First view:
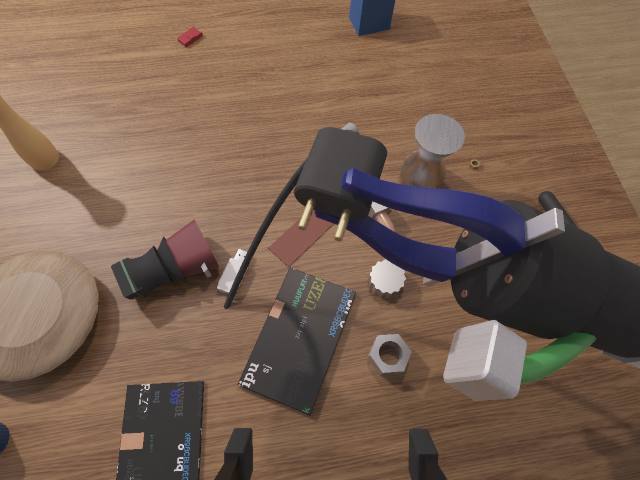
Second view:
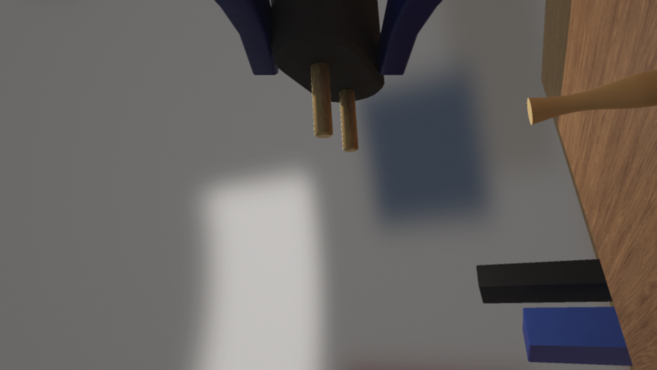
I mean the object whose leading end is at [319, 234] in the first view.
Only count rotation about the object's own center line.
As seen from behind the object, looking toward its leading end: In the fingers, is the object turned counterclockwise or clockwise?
clockwise
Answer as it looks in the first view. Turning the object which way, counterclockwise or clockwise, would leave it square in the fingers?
clockwise
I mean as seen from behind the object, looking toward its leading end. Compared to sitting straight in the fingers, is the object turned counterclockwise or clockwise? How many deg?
clockwise, 23.1°
